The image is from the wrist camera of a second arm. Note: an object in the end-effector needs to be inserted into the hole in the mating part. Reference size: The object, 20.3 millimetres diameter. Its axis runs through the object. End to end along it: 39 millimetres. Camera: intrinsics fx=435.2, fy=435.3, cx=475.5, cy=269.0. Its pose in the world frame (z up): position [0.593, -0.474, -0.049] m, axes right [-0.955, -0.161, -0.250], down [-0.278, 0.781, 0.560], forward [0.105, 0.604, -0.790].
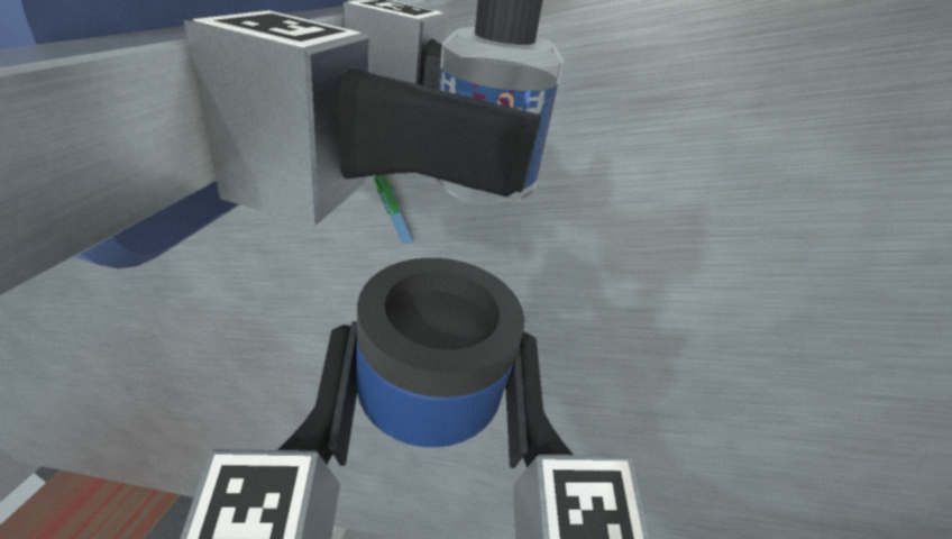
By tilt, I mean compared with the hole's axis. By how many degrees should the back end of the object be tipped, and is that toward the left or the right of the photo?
3°, toward the right.

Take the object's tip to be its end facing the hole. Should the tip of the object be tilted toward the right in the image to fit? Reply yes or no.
no

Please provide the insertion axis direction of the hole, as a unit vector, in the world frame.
[0.00, 1.00, 0.02]

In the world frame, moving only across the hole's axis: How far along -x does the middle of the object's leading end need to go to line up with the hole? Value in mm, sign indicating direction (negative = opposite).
-1

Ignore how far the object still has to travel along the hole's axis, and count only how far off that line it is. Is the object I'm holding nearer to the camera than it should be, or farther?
It's farther than it should be.

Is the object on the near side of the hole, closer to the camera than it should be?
No

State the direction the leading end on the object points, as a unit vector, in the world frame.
[-0.04, 1.00, -0.01]

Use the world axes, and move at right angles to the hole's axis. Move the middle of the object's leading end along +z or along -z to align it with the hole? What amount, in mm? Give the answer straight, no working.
16 mm +z

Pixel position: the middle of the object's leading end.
[483, 185]

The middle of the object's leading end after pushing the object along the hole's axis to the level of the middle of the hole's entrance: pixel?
[468, 265]

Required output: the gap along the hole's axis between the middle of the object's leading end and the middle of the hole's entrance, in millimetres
20

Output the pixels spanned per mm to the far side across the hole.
3.4

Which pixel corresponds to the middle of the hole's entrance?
[443, 306]

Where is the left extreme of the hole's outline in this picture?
[386, 296]
